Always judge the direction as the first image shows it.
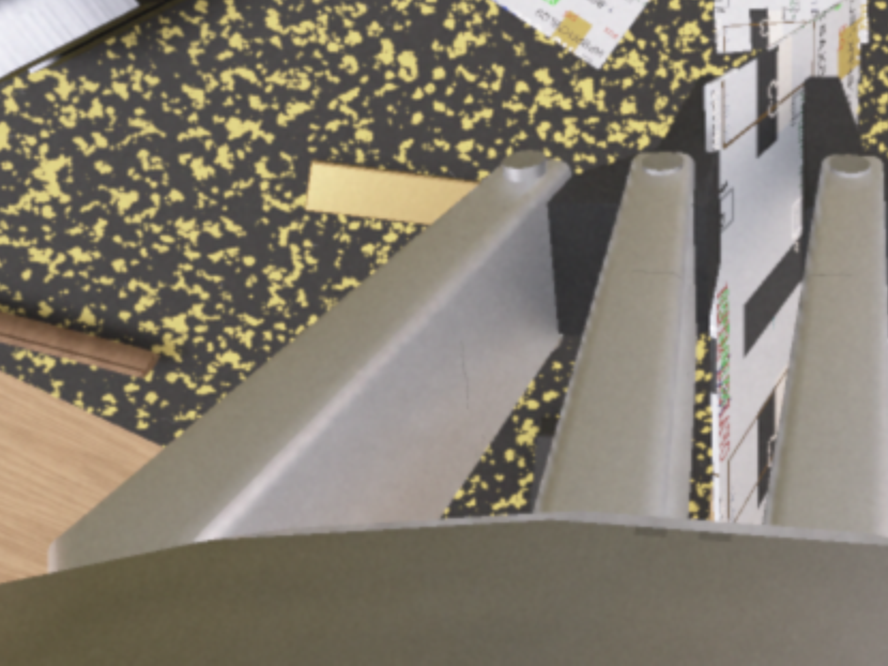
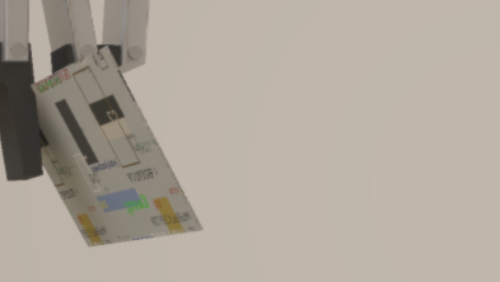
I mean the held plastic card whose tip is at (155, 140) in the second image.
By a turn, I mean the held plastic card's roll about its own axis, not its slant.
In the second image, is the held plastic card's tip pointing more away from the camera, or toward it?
toward
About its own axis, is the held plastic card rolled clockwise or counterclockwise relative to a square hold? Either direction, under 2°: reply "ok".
clockwise
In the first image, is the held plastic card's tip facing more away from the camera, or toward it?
away
